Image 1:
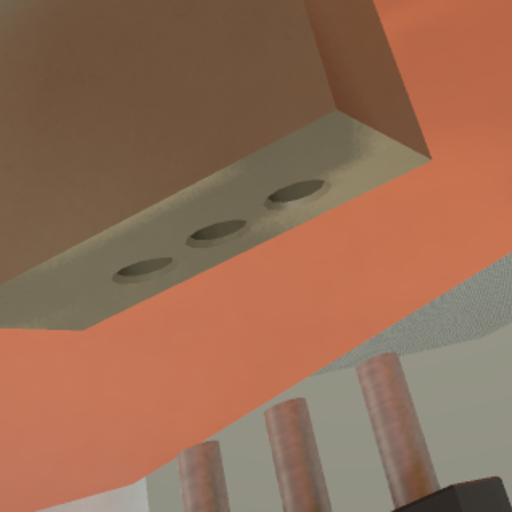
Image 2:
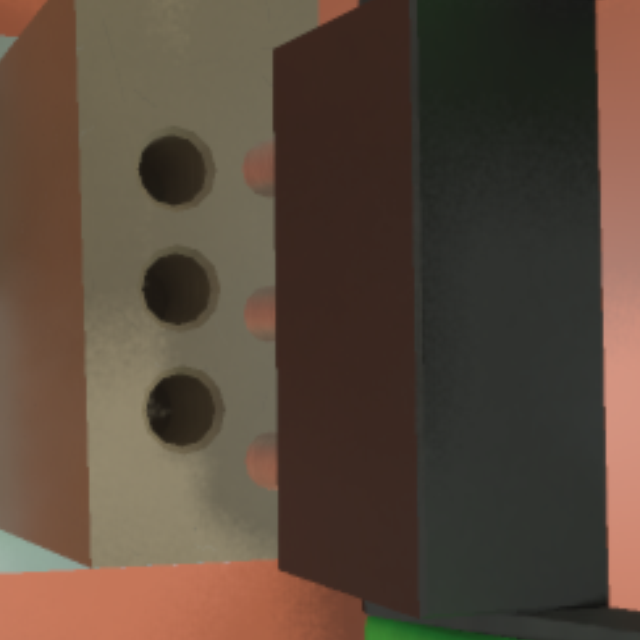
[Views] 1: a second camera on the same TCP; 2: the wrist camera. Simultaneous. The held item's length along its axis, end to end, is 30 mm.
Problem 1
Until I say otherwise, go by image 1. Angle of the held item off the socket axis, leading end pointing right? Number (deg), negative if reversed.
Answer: -1
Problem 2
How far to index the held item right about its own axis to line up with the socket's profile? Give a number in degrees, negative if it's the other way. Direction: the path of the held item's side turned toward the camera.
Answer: -1
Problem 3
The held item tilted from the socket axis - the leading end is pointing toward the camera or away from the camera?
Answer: away
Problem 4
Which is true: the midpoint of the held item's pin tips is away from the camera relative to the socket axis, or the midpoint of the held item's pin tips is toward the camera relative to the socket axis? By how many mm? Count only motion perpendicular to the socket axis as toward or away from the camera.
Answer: 2.1 mm toward
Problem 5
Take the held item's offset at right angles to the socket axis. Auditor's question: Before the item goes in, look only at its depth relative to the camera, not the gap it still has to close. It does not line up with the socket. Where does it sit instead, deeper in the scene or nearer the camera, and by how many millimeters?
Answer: Nearer the camera, 2.1 mm
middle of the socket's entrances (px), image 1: (219, 234)
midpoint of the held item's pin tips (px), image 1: (284, 406)
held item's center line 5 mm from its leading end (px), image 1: (296, 458)
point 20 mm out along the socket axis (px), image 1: (252, 412)
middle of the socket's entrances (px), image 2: (179, 288)
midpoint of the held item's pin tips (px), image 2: (270, 314)
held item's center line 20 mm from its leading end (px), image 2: (412, 304)
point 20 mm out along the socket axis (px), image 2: (265, 265)
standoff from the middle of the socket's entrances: 20.7 mm
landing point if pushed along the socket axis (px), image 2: (180, 330)
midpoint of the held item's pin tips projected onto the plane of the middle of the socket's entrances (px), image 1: (246, 221)
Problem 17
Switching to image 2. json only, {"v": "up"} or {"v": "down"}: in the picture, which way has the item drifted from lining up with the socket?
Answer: {"v": "down"}
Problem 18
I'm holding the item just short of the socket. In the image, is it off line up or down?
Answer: down
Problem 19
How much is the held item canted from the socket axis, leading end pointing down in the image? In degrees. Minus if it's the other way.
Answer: -3
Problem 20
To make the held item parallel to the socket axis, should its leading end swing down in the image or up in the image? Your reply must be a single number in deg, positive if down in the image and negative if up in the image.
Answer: 3
